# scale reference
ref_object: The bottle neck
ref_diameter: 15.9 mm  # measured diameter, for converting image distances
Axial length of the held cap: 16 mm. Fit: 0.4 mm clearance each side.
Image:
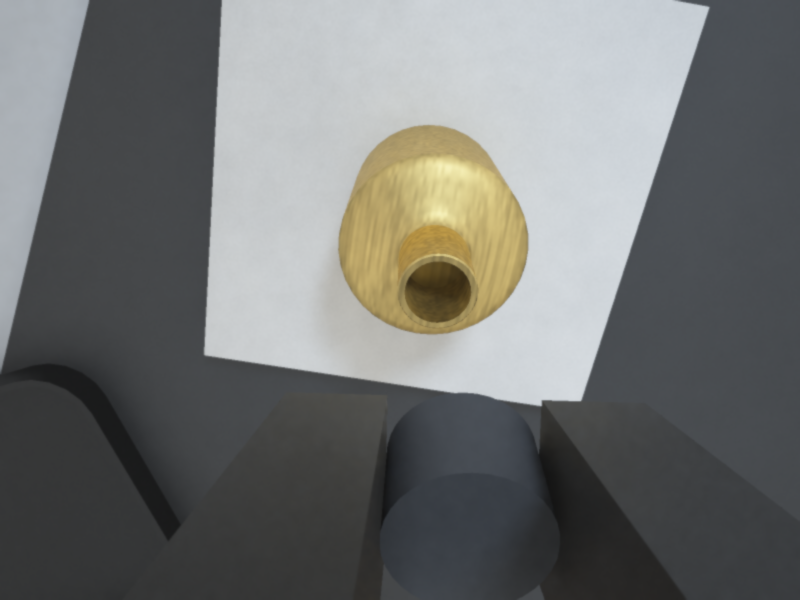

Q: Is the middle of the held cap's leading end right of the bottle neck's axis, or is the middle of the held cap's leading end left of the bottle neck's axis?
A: right

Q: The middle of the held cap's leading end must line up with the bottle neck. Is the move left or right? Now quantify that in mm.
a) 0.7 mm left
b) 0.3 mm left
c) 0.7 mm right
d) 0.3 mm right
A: a

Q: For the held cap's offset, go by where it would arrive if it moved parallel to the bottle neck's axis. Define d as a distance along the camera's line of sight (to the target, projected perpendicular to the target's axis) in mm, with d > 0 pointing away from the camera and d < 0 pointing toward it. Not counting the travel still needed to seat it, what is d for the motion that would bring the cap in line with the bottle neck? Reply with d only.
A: -4.7
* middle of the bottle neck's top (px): (437, 292)
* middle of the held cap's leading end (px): (461, 455)
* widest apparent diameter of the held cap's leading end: 149 px
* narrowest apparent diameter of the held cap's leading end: 121 px
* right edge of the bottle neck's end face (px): (478, 287)
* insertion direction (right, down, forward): [0.02, -0.39, 0.92]
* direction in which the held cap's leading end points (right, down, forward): [0.04, -0.40, 0.92]
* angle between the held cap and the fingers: 17°
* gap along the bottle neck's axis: 45.1 mm
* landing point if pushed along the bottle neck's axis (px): (443, 314)
